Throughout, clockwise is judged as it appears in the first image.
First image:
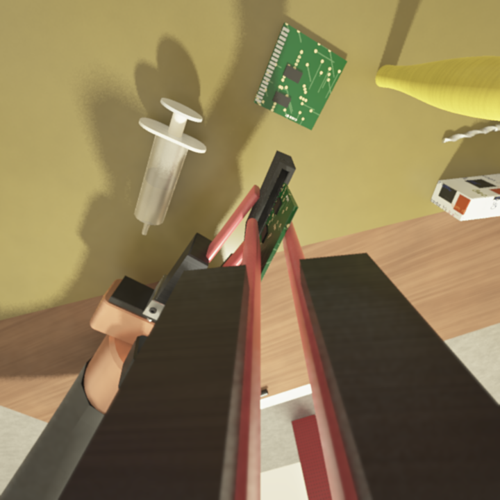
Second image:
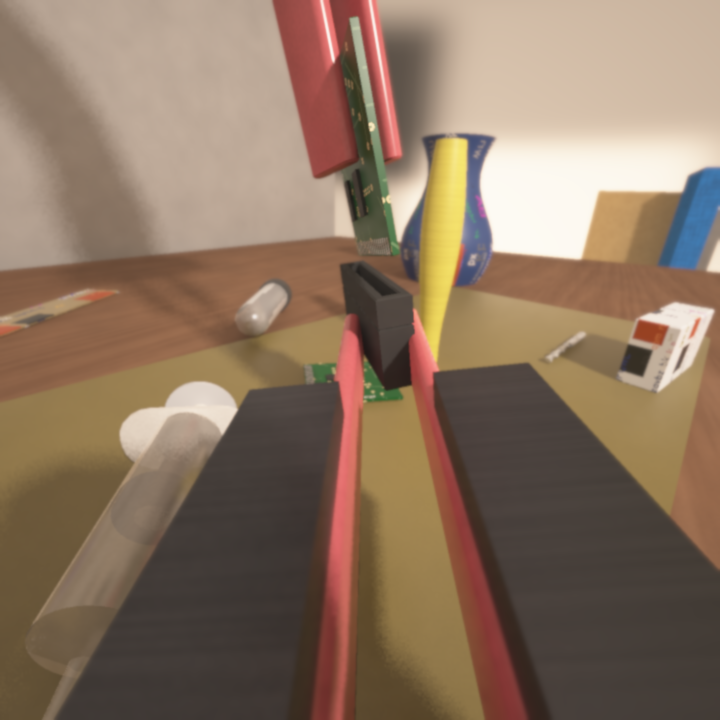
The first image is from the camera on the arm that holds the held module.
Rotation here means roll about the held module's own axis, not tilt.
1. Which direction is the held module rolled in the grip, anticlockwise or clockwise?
clockwise

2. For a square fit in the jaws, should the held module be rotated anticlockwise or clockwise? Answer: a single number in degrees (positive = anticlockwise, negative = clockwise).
30
